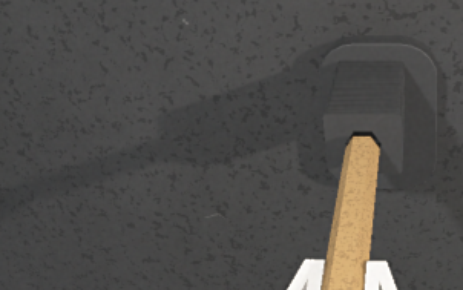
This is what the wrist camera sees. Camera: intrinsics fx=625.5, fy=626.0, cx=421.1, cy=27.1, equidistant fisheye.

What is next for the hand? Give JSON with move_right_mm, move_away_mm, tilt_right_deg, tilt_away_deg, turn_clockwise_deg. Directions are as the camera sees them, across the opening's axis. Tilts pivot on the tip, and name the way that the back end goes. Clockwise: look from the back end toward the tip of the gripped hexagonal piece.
{"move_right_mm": 0.1, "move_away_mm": 0.1, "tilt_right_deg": 0, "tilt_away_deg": 0, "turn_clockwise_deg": 0}

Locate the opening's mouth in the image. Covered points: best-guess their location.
[363, 144]

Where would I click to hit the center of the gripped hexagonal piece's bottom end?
[362, 148]

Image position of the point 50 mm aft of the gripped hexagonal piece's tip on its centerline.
[344, 280]

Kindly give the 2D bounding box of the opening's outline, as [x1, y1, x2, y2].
[346, 131, 380, 157]

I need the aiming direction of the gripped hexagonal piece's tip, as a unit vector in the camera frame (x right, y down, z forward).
[0.00, -0.40, 0.92]

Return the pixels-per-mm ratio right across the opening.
3.6

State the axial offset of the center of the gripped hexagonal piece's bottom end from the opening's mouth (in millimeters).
2.1 mm

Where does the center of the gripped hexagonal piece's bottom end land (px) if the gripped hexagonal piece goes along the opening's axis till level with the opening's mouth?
[363, 144]

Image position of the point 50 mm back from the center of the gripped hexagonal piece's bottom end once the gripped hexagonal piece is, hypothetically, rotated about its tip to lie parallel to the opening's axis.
[344, 281]
